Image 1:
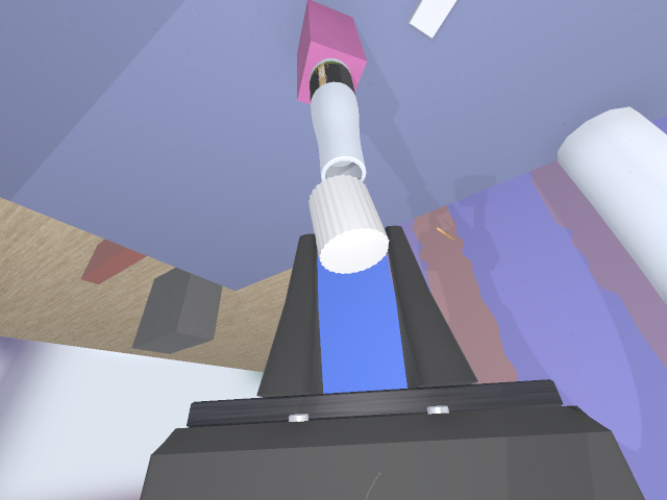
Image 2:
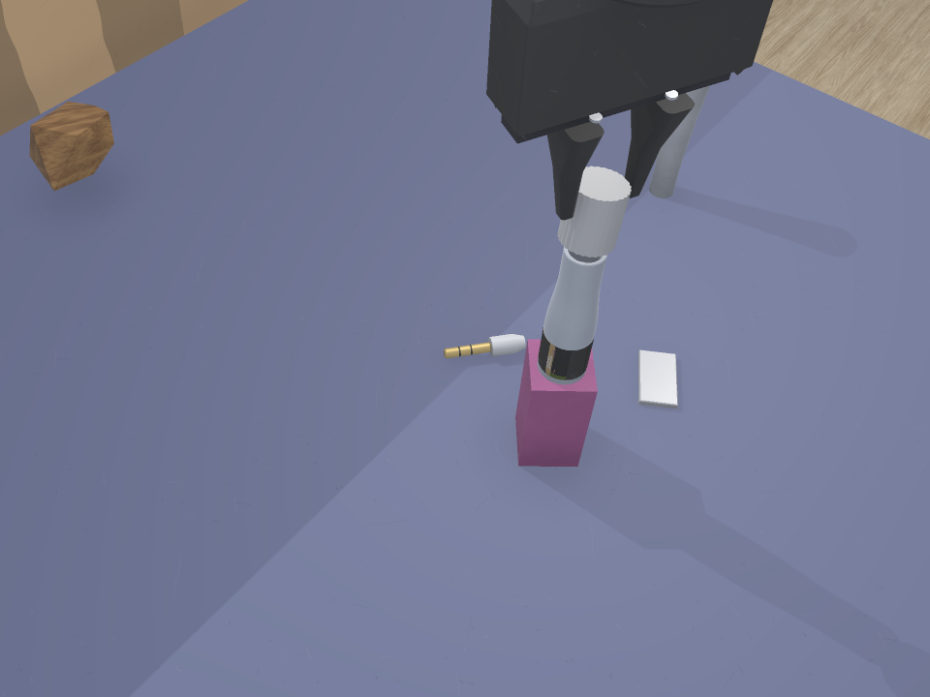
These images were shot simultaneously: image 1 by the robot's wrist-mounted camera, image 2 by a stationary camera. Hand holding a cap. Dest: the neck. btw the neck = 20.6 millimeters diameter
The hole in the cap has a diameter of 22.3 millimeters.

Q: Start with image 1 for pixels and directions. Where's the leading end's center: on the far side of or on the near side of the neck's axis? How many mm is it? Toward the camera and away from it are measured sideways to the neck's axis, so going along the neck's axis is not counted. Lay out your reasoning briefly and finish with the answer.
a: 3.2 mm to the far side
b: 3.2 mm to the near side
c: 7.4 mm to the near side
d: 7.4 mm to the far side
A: Image 1: leading end at (338, 200), neck at (343, 175)
Image 2: leading end at (586, 239), neck at (585, 249)
Let g be the gap along the axis, d the offset away from image 1's camera, and s the offset to the right in image 1
s ≈ -3.6 mm
In image 1 it looks 9.9 mm out along the axis: 0.67 g + 0.74 d + 0.02 s = 9.9
In image 2 it looks 4.8 mm out along the axis: 0.72 g - 0.54 d + 0.44 s = 4.8
Solving: g = 11.3 mm, d = 3.2 mm
So: a
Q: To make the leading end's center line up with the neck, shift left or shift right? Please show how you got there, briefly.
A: Leading end at (338, 200), neck at (343, 175)
Gap along the axis ≈ 11.3 mm
Pushed straight on, it lands at (336, 182)
Its miss has a component of 7.8 px left
Scale that way ≈ 2.19 px/mm
Offset = 7.8 / 2.19 = 3.6 mm
So: right
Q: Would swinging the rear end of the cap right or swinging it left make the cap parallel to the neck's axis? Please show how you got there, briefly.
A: Leading end at (338, 200)
30 mm back along its center line: (354, 252)
If it were straight, that would be at (345, 258)
The difference has a component of 9.9 px right
At about 2.67 px/mm, that's 9.9 / 2.67 = 3.7 mm
Its rear end leans asin(3.7 / 30) = 7° that way, so its leading end points left
So: left
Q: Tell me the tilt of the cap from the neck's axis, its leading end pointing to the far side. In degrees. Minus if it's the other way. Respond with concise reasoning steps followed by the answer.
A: Leading end at (338, 200)
30 mm back along its center line: (354, 252)
If it were straight, that would be at (345, 258)
The difference has a component of 3.4 px to the near side
At about 1.39 px/mm, that's 3.4 / 1.39 = 2.4 mm
Its rear end leans asin(2.4 / 30) = 5° that way, so its leading end points to the far side
So: 5
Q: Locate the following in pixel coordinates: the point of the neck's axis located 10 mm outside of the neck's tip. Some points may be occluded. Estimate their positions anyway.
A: (345, 191)
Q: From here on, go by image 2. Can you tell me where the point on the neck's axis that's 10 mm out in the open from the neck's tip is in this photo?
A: (589, 234)
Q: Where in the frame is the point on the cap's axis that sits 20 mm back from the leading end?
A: (596, 202)
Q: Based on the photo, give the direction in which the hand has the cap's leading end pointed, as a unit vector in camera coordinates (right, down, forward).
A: [-0.12, 0.72, 0.68]
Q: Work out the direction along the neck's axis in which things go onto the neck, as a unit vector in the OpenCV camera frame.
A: [-0.05, 0.63, 0.77]
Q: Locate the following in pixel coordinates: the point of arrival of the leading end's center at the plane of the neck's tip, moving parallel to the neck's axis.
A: (582, 256)
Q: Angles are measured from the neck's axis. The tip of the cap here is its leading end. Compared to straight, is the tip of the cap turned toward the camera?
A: Yes
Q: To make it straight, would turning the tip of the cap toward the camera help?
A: No
